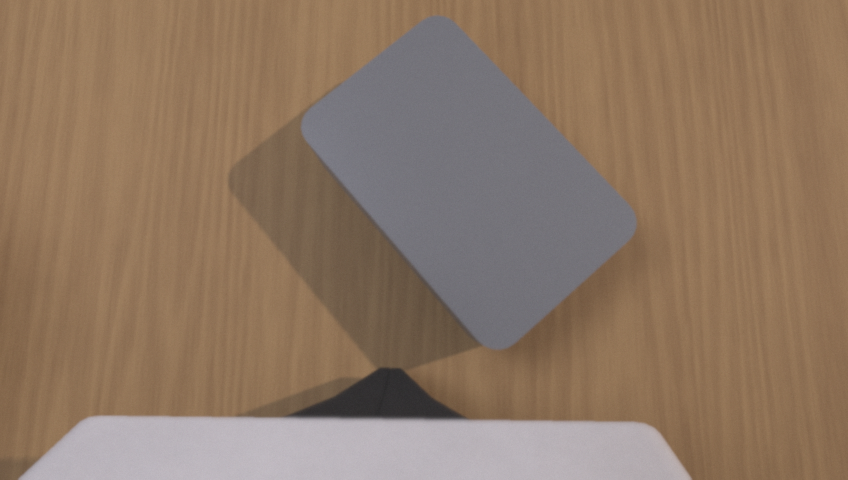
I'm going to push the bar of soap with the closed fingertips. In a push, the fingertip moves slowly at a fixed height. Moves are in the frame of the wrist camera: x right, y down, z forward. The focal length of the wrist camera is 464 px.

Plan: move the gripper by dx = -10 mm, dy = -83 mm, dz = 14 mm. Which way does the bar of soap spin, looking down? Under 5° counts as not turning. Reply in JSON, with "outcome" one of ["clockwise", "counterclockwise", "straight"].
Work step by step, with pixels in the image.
The push goes from [390, 379] to [362, 107].
In the image, it goes mostly up.
The center of mass is at [462, 185].
The push's line passes left of the center of mass.
Pushing up, left of the center of mass, turns it clockwise.
Answer: {"outcome": "clockwise"}

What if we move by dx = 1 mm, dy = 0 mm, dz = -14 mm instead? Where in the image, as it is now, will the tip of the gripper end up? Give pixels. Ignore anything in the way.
[389, 395]
